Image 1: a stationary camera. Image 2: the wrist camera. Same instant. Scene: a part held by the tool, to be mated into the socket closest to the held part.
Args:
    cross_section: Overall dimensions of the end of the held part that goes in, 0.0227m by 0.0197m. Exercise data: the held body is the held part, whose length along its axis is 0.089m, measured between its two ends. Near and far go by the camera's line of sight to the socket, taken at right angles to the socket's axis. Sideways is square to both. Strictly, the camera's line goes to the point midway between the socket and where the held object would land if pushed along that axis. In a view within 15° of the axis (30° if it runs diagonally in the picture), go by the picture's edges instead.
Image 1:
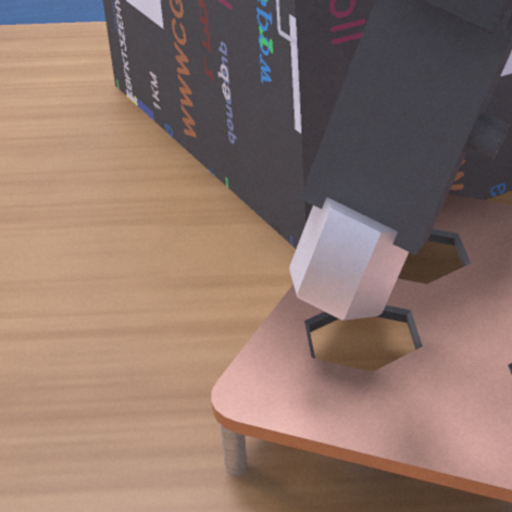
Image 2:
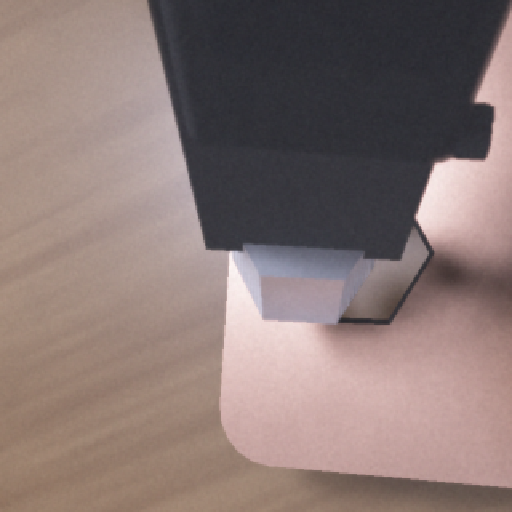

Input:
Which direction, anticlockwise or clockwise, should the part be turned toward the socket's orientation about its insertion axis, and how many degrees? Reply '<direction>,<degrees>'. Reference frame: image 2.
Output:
clockwise,2
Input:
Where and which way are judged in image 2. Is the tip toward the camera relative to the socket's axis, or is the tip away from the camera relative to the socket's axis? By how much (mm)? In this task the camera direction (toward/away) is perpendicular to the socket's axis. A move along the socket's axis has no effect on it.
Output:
Away, 2.9 mm
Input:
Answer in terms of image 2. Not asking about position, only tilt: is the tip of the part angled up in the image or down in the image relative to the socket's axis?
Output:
Down
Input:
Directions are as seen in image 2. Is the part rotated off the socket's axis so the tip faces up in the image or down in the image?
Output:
Down
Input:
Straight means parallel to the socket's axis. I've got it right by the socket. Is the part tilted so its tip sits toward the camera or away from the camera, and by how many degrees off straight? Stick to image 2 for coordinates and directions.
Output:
Tip away from the camera, 11°
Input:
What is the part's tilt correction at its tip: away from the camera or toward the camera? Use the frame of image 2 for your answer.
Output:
The tip needs 11° toward the camera.
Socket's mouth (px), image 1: (362, 333)
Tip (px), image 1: (333, 294)
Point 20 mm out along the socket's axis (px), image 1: (361, 258)
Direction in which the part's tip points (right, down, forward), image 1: [-0.35, 0.82, 0.45]
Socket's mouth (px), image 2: (352, 251)
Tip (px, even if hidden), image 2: (302, 265)
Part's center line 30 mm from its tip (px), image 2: (307, 184)
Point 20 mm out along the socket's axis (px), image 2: (319, 233)
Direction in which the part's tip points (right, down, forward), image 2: [-0.04, 0.36, 0.93]
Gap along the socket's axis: 12.2 mm
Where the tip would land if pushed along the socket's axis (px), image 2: (324, 274)
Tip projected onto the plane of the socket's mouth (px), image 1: (335, 338)
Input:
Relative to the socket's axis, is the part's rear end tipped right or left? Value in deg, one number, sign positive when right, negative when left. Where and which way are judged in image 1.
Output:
22
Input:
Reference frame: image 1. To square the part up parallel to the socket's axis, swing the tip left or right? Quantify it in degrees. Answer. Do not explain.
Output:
Right, 22 deg
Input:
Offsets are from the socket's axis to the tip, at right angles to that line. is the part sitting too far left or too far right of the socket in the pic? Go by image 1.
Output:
too far left
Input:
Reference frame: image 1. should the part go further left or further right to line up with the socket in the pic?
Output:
further right
